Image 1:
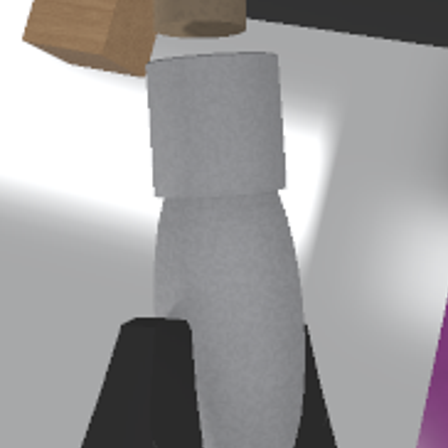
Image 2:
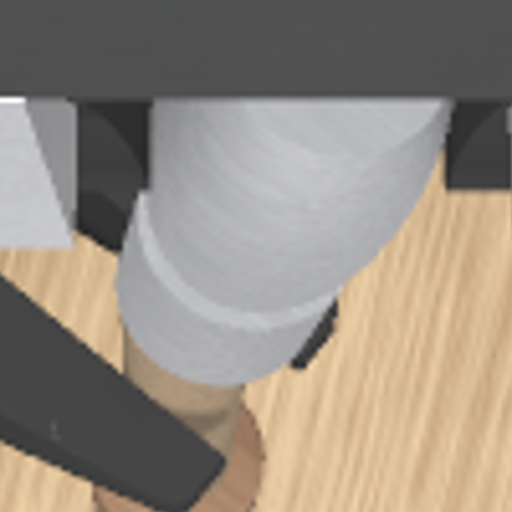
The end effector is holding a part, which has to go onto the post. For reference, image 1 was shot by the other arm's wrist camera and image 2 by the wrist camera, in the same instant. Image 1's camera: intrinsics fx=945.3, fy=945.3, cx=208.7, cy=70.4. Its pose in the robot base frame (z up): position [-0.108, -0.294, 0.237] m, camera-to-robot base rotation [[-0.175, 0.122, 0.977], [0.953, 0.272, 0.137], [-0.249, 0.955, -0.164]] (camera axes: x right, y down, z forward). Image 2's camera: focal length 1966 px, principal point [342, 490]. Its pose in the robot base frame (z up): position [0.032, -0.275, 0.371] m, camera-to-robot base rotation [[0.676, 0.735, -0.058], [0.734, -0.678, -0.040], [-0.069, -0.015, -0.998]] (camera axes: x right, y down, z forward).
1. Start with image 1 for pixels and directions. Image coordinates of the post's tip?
[199, 29]
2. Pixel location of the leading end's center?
[211, 58]
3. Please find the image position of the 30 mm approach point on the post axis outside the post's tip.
[201, 282]
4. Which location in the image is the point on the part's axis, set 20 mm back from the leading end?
[222, 223]
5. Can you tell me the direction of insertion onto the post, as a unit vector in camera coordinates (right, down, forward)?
[-0.01, -0.99, 0.15]
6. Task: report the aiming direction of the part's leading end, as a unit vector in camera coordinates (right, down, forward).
[-0.07, -1.00, 0.06]
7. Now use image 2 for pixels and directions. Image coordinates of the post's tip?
[191, 302]
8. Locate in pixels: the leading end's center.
[218, 287]
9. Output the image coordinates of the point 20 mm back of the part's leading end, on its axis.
[260, 201]
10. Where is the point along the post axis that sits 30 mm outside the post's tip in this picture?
[203, 165]
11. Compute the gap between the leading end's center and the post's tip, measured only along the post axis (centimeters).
0.33
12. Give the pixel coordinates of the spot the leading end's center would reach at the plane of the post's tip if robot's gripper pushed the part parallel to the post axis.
[216, 300]
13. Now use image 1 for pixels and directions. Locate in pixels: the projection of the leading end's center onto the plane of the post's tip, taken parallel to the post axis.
[211, 32]
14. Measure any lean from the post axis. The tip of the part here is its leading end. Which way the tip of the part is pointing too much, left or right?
It points too much to the left.
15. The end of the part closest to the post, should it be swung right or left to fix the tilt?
It should be swung right.
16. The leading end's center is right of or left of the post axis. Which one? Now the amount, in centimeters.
0.14 cm right
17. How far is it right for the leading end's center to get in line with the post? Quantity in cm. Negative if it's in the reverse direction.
-0.14
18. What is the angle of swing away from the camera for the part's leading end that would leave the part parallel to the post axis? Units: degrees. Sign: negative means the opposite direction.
+5.0
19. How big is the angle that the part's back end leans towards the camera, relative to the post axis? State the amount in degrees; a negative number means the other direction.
-5.0
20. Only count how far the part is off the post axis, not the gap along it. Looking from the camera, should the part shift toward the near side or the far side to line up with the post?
Near side
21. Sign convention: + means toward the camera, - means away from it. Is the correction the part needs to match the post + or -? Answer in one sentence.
The correction is +.
